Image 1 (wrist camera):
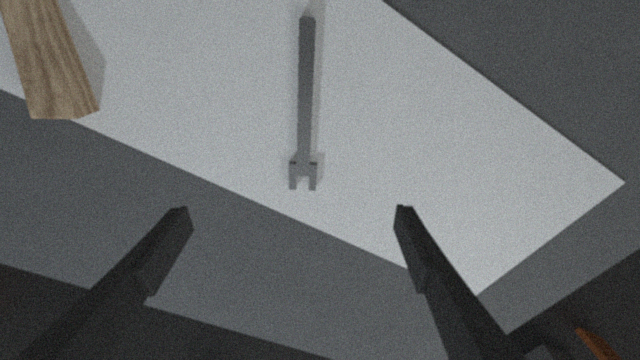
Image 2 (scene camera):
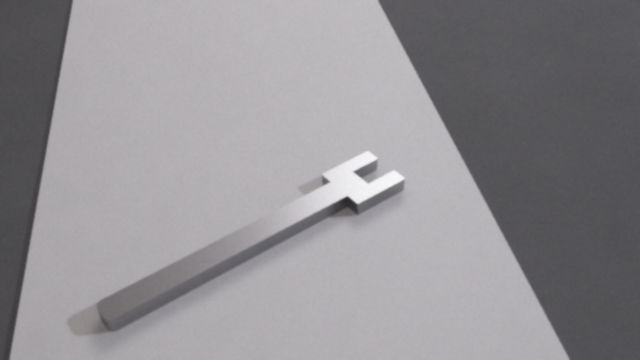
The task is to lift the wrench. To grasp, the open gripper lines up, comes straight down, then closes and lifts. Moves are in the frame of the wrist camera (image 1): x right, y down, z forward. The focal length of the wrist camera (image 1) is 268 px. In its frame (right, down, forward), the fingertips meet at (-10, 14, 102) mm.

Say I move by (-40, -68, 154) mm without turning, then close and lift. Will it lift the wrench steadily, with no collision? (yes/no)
no

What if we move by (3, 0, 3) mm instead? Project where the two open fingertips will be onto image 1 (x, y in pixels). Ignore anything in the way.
(201, 216) and (398, 214)

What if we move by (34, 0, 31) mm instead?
(290, 208) and (446, 207)

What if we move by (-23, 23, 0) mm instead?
(130, 279) and (333, 277)

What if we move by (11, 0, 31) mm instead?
(242, 209) and (398, 207)

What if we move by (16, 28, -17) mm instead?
(217, 312) and (460, 309)

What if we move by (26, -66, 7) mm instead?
(263, 51) and (452, 50)

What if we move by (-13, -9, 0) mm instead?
(157, 194) and (360, 193)

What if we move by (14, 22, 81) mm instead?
(268, 233) and (381, 232)
